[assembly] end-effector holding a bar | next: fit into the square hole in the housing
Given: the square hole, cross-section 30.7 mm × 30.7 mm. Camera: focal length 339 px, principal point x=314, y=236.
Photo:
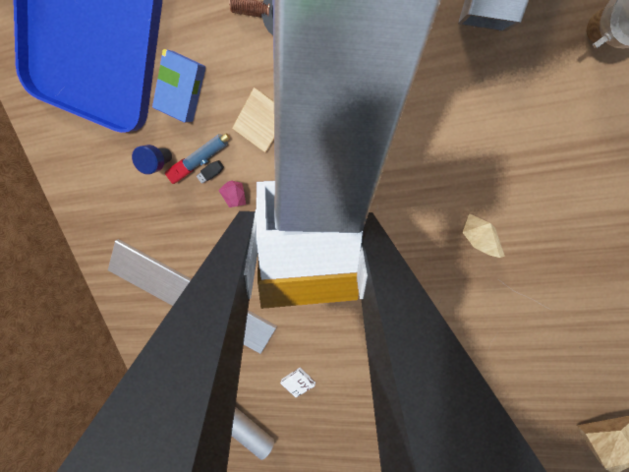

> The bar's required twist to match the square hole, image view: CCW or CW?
CCW
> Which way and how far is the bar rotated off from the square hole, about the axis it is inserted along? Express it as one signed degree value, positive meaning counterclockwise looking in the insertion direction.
-5°
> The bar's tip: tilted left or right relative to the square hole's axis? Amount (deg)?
Left, 4°
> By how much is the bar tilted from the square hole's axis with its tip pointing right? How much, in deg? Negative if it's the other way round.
-4
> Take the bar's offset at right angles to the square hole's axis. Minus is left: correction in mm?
-4.9 mm
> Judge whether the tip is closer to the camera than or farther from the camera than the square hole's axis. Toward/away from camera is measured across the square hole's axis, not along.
Closer
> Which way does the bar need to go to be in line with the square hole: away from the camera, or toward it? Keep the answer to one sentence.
It needs to go away from the camera.
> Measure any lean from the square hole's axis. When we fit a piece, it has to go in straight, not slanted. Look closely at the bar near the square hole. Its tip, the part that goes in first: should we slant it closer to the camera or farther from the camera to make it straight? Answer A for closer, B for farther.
A
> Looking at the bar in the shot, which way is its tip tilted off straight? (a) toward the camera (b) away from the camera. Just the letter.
b
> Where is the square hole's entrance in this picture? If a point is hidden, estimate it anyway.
x=304, y=203
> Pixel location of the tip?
x=318, y=198
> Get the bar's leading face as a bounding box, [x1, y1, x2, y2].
[274, 168, 363, 233]
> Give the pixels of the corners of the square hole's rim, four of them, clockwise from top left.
x=264, y=185, x=336, y=181, x=351, y=225, x=265, y=230
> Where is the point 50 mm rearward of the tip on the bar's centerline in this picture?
x=338, y=59
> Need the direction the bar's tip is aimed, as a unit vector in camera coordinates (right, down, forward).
[-0.09, 0.58, 0.81]
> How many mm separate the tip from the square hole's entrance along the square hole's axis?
7.2 mm
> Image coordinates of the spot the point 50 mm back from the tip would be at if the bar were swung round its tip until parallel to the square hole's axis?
x=322, y=40
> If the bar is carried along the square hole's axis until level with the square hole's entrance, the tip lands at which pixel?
x=317, y=215
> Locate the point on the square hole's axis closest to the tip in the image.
x=304, y=187
